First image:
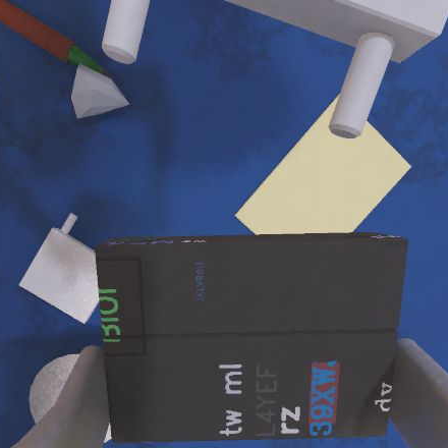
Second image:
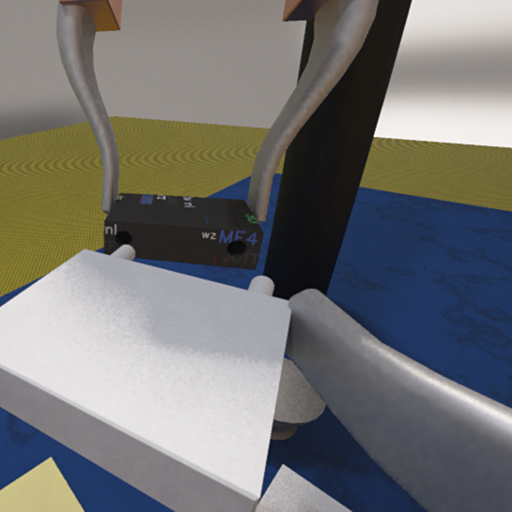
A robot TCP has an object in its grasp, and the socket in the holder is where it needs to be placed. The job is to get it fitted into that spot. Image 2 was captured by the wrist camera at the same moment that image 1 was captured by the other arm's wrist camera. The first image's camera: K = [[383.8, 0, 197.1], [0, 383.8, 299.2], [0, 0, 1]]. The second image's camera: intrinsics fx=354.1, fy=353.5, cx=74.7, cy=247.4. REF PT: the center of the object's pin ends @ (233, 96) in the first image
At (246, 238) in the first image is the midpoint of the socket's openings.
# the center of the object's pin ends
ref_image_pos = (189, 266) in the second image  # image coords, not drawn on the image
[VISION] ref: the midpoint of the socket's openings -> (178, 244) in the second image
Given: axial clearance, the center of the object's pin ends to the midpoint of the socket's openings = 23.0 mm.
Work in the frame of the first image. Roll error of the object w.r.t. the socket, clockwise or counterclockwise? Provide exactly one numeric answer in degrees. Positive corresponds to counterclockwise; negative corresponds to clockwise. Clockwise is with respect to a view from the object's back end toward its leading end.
0

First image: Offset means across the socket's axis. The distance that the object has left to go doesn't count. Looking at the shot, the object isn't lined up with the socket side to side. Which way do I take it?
Right

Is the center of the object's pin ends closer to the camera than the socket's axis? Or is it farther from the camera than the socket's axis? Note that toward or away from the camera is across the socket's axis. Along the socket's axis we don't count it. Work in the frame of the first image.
Closer

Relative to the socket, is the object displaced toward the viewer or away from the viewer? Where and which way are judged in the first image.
Toward the viewer

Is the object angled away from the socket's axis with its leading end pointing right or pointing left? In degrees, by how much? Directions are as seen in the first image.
18° left

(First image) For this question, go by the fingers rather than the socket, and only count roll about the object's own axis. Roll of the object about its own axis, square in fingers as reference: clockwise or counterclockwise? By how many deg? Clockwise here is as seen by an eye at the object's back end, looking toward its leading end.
1° counterclockwise

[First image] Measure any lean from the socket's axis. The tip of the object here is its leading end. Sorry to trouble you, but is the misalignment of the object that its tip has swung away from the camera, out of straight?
No
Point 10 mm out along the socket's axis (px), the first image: (247, 181)
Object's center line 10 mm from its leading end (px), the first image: (253, 29)
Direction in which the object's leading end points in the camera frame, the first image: [-0.29, 0.93, 0.22]
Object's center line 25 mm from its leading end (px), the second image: (156, 309)
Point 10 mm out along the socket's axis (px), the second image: (178, 255)
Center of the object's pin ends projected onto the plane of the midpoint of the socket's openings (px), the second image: (187, 237)
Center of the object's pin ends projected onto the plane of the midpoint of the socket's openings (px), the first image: (233, 239)
